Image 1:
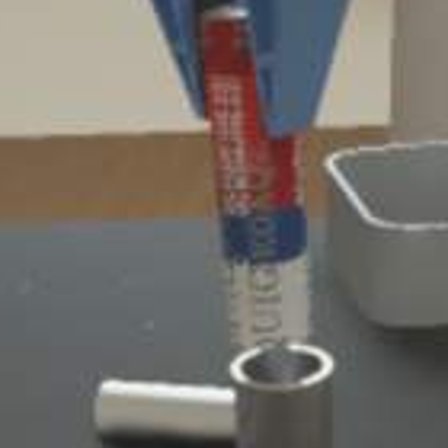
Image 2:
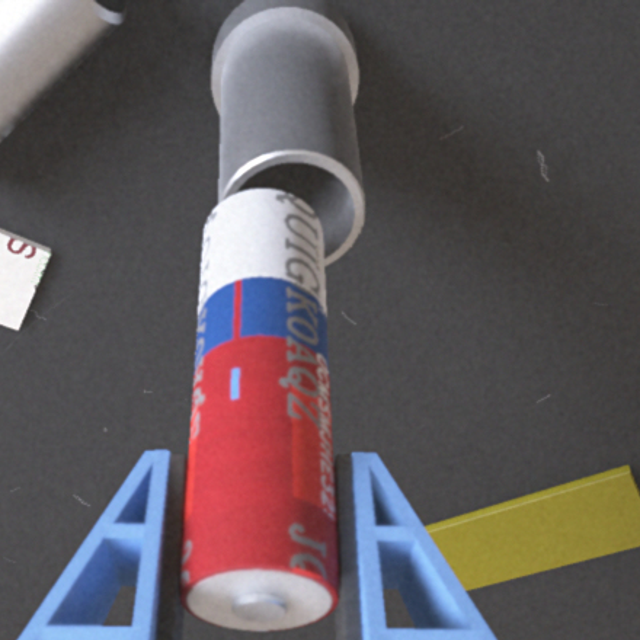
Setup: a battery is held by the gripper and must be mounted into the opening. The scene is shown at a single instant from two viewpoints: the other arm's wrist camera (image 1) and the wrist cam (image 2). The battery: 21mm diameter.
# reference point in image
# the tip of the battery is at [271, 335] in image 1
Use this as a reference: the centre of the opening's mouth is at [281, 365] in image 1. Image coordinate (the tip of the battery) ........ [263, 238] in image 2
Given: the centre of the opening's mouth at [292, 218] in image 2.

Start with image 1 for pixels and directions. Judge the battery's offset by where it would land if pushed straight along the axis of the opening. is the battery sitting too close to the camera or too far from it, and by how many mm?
too far from the camera, 4.8 mm
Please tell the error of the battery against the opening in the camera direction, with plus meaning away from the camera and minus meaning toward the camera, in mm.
+4.8 mm
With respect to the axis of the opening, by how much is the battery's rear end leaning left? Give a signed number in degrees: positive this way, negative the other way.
1
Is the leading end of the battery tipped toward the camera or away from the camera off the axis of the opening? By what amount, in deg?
toward, 1°
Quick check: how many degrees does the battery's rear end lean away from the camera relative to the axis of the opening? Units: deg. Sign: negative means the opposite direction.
1
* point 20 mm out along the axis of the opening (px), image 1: [278, 287]
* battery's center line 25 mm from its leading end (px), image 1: [263, 233]
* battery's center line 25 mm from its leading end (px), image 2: [262, 345]
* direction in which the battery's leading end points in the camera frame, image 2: [0.00, -0.86, 0.50]
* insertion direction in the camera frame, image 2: [-0.02, -0.86, 0.51]
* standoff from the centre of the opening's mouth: 6.3 mm
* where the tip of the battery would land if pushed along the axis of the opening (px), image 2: [262, 215]
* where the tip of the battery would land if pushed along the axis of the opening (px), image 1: [272, 358]
